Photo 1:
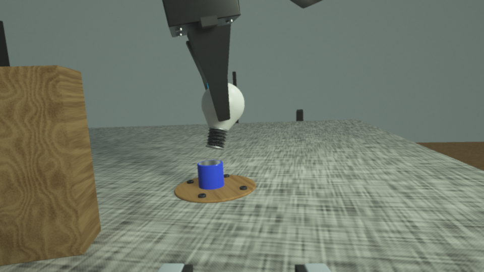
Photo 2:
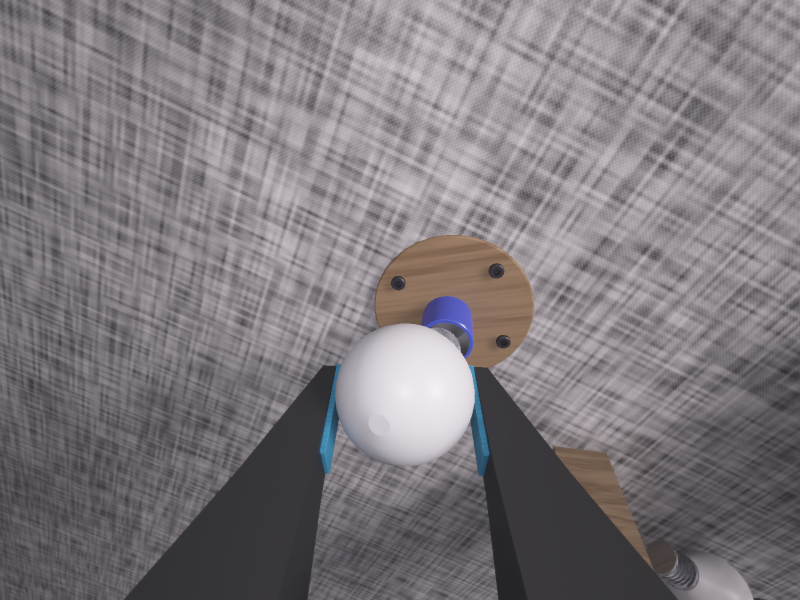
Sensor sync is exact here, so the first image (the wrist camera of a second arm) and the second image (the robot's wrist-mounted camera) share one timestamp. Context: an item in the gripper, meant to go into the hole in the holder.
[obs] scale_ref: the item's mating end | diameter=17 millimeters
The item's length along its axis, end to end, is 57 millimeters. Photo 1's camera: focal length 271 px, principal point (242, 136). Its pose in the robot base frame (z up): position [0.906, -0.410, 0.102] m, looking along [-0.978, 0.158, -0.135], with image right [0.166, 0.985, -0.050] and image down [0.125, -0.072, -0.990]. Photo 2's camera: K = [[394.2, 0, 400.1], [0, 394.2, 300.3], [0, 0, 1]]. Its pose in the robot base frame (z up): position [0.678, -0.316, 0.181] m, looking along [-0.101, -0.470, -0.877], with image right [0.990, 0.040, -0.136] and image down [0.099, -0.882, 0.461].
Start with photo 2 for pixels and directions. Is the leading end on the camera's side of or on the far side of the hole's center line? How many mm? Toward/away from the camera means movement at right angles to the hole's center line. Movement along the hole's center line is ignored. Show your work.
Photo 2: leading end at (438, 348), hole at (445, 343)
Photo 1: leading end at (214, 148), hole at (210, 162)
Let g be the gap along the axis, d the offset away from photo 2's camera, and s the offset to the right in photo 2
s ≈ -2.5 mm
In photo 2 it looks 2.2 mm out along the axis: 0.55 g + 0.83 d + 0.01 s = 2.2
In photo 1 it looks 11.8 mm out along the axis: 0.97 g - 0.01 d - 0.22 s = 11.8
Solving: g = 11.5 mm, d = -5.0 mm
Answer: camera's side, 5.0 mm
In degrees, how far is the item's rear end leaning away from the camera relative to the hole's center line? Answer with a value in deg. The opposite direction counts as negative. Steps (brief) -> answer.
Leading end at (438, 348)
50 mm back along its center line: (390, 411)
If it were straight, that would be at (428, 462)
The difference has a component of 38.2 px towards the camera
At about 2.93 px/mm, that's 38.2 / 2.93 = 13.0 mm
Its rear end leans asin(13.0 / 50) = 15° that way, so its leading end points away from the camera
Answer: -15
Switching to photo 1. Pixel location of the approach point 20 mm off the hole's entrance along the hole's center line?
(208, 139)
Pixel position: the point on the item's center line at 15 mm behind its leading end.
(218, 131)
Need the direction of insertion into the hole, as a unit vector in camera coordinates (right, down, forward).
[0.05, 0.99, 0.13]
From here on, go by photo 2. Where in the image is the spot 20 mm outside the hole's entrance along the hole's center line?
(443, 375)
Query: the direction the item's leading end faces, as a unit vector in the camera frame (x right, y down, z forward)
[0.32, -0.19, 0.93]
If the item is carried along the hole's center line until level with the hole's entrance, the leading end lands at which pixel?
(439, 332)
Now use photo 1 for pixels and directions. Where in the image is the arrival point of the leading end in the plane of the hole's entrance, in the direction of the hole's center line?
(215, 161)
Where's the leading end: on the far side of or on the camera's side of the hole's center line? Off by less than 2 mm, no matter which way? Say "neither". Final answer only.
far side
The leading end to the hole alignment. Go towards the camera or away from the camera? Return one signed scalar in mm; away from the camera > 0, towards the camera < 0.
-2.8
